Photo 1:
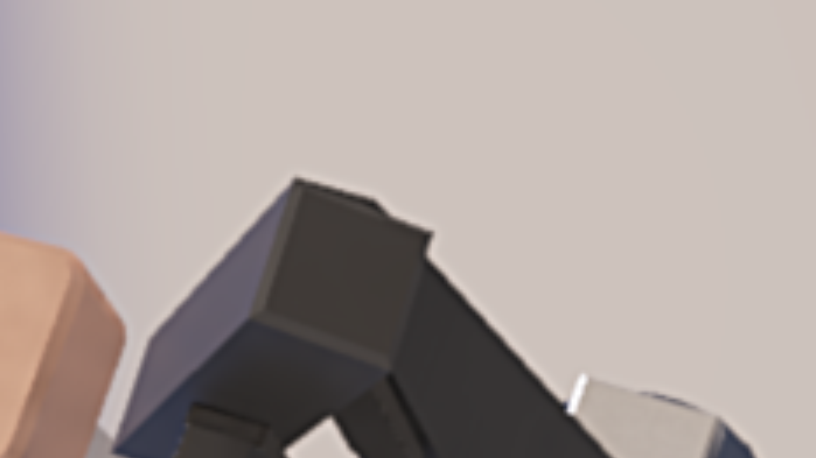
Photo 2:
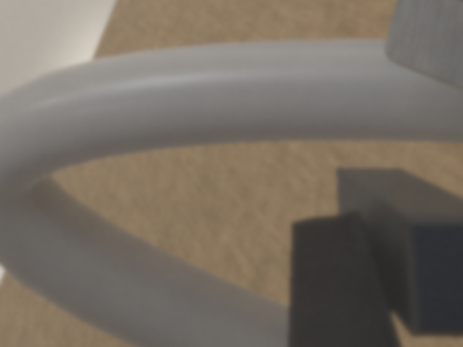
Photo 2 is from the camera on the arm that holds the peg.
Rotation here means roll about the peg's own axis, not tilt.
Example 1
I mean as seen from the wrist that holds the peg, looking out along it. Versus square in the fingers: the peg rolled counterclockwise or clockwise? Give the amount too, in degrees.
Clockwise, 5 degrees
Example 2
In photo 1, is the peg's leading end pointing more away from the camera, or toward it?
Toward
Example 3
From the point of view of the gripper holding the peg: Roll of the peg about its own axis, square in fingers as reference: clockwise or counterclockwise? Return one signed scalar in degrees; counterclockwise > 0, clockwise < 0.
-5
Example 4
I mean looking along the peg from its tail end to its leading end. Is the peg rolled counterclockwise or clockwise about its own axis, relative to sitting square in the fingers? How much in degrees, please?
Clockwise, 5 degrees
